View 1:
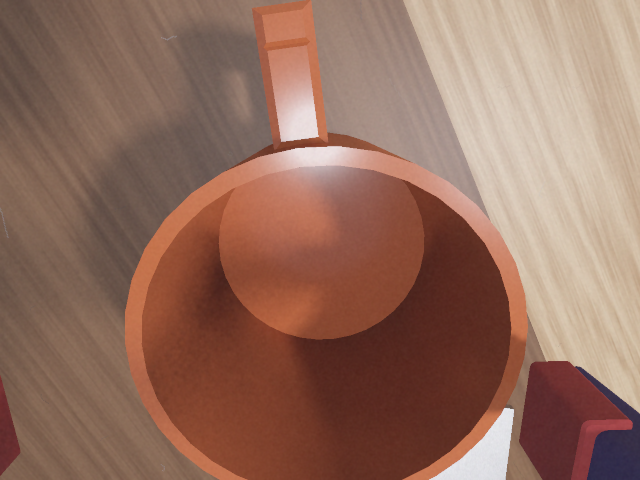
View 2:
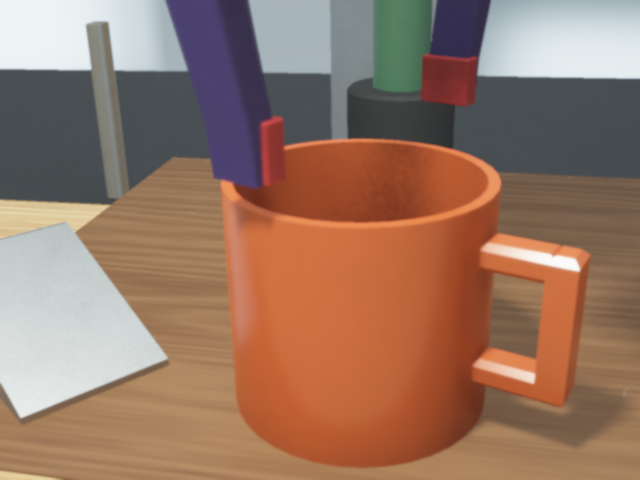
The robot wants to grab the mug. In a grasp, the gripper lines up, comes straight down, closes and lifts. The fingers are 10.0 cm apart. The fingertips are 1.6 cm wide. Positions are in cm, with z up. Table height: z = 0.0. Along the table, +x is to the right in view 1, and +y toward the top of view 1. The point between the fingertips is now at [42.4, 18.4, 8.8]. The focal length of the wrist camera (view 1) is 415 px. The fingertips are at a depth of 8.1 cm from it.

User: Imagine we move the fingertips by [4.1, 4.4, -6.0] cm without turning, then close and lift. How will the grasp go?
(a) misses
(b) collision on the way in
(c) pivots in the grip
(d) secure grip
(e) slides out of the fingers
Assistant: b
